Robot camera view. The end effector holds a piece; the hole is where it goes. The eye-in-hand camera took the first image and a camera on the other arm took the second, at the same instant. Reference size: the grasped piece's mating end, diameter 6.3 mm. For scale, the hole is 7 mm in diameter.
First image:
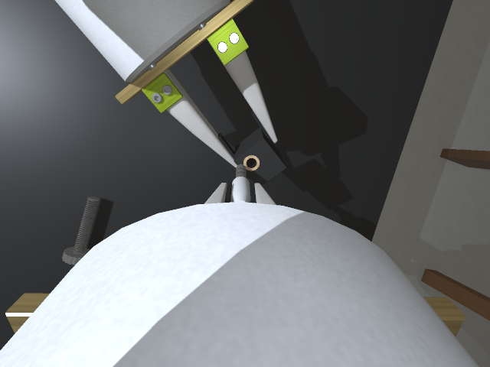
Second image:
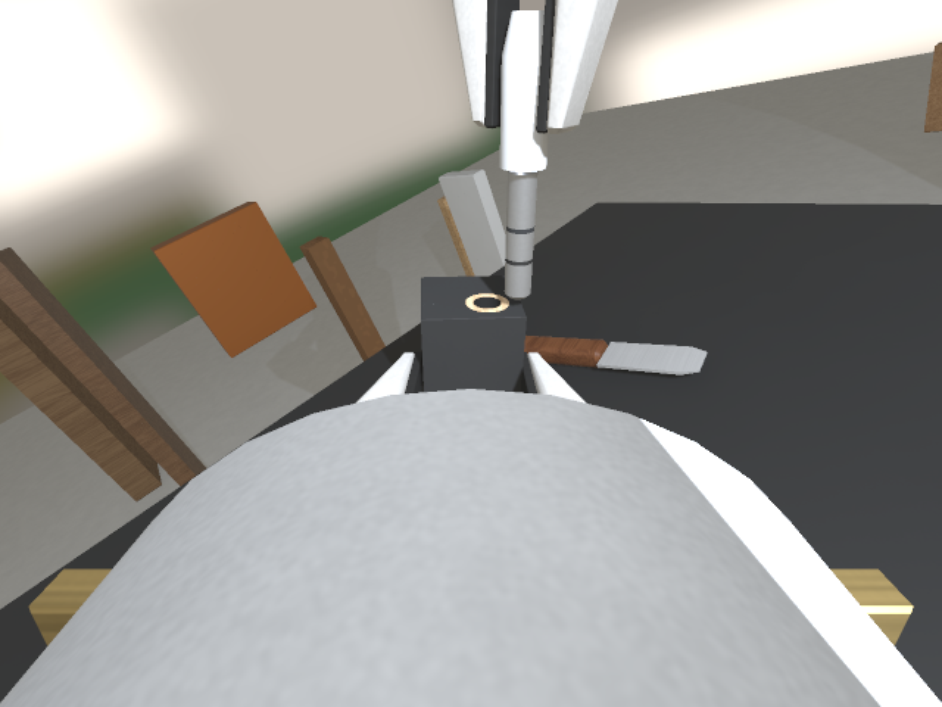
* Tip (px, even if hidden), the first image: (241, 168)
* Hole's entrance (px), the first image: (251, 163)
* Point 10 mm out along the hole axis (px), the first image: (252, 168)
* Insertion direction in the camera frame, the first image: [-0.01, -0.40, 0.92]
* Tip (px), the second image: (517, 295)
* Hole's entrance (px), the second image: (487, 302)
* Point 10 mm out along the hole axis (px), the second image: (488, 264)
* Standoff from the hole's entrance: 2.8 mm
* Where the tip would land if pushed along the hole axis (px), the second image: (516, 306)
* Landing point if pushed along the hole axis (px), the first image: (241, 166)
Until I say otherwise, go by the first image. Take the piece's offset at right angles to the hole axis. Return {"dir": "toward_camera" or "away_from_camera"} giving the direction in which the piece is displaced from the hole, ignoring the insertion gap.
{"dir": "away_from_camera"}
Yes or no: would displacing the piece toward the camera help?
Yes
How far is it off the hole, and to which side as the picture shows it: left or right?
7.0 mm to the left
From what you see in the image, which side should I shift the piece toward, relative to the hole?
The right
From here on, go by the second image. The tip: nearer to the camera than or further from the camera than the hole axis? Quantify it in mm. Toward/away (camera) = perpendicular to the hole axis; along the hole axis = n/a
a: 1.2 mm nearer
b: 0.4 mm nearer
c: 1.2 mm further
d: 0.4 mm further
a
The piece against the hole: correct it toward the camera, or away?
away
